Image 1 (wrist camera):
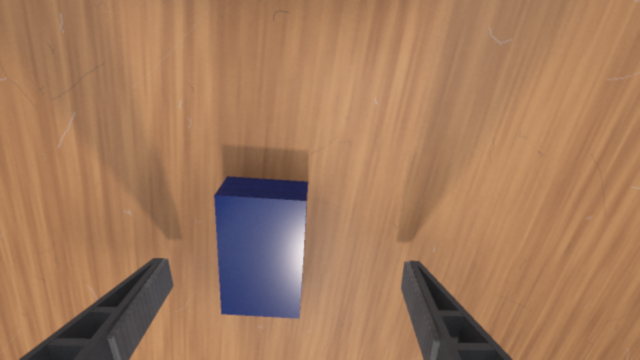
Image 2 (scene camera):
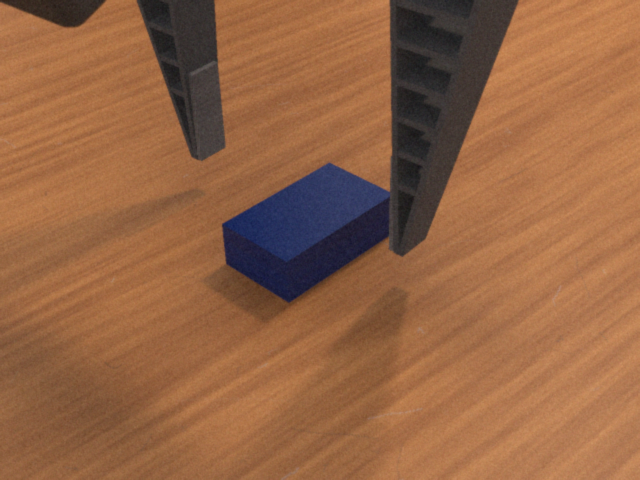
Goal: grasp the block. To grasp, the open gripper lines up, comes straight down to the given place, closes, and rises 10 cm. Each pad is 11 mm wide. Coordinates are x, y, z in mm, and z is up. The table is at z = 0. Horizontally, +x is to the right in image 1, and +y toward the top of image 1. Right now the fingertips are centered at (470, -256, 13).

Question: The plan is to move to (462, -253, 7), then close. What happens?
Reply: It's held firmly, and lifts cleanly.
